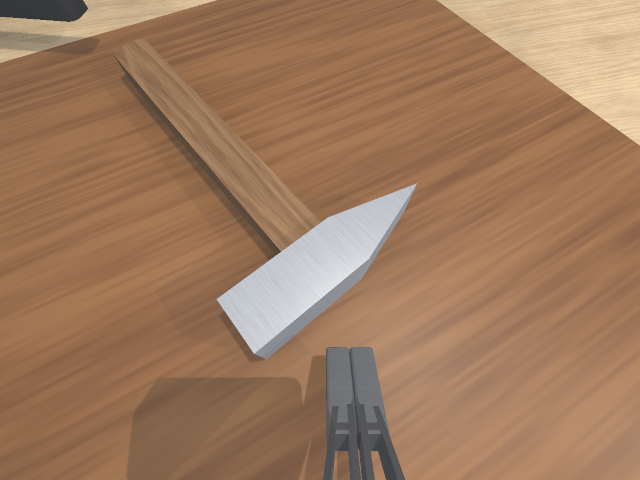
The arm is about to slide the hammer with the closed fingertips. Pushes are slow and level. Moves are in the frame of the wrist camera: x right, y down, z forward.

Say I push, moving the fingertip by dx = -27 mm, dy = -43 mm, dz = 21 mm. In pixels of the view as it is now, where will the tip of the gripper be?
(286, 244)

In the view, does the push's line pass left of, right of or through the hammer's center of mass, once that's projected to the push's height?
Left of it

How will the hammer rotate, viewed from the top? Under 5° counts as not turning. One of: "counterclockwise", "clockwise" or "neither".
clockwise
